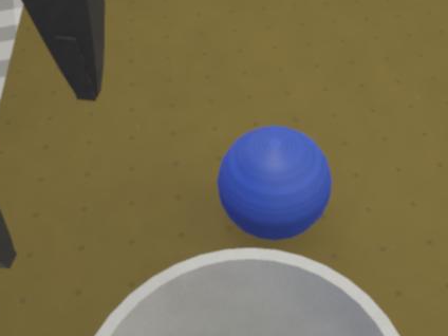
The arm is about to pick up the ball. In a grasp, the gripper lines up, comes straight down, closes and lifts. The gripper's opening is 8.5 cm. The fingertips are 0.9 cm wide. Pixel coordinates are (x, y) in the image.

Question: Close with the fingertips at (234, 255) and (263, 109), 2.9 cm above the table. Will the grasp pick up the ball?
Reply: Yes.
